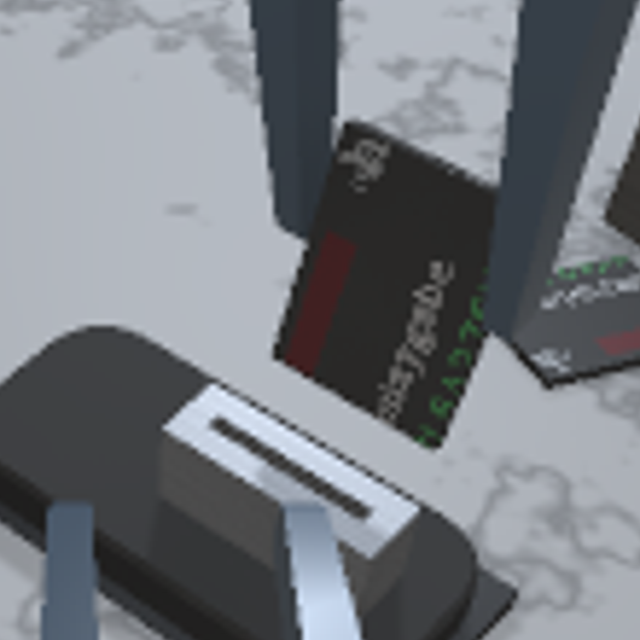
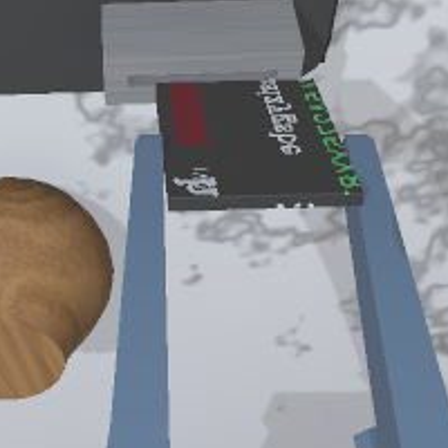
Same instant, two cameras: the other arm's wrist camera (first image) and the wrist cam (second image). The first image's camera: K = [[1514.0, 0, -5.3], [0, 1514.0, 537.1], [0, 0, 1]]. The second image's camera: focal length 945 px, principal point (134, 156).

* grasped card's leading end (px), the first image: (353, 401)
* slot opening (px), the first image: (288, 466)
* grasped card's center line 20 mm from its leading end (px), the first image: (405, 258)
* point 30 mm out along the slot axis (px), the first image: (315, 291)
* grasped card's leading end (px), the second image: (234, 86)
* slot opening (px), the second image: (202, 78)
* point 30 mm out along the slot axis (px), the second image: (221, 221)
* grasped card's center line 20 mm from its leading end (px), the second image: (252, 153)
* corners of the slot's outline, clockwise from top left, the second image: (128, 75), (277, 70), (276, 82), (128, 87)
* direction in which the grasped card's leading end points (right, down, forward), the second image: [-0.03, -0.51, 0.86]
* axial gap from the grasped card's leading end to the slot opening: 9.2 mm
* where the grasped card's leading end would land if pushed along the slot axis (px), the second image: (227, 46)
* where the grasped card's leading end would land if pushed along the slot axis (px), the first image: (343, 450)
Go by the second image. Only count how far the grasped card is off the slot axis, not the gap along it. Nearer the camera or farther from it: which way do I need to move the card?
Farther from it.
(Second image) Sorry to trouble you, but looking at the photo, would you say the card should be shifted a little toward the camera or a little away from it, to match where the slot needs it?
away
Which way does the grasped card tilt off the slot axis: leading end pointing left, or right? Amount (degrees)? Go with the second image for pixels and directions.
2.5 deg left
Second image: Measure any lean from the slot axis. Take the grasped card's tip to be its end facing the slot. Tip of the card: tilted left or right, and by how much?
Left by 2.5°
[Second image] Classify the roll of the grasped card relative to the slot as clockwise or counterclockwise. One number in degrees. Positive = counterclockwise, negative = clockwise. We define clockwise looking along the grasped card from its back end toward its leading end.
-0.5
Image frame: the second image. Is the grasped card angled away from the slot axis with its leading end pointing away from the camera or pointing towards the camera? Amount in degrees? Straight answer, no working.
16.3 deg away
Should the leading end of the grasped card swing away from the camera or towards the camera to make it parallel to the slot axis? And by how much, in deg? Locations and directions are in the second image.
16.3 deg towards
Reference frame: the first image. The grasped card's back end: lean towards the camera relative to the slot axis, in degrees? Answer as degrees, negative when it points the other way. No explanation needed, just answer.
-14.7
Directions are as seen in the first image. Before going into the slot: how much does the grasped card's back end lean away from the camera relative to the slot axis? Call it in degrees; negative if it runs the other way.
14.7
